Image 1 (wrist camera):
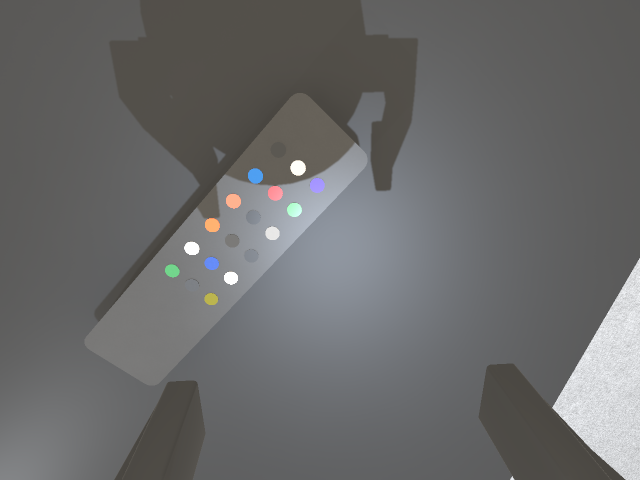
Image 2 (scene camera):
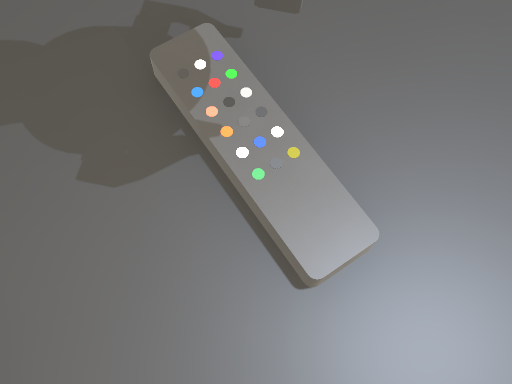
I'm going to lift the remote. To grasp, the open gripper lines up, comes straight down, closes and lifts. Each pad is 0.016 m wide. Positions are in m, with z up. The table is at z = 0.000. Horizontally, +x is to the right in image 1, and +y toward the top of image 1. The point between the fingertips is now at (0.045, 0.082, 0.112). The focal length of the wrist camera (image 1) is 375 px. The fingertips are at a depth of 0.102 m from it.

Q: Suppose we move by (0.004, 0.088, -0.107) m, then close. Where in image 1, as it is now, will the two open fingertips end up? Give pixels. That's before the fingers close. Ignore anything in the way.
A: (246, 76) and (411, 74)

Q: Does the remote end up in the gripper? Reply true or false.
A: false
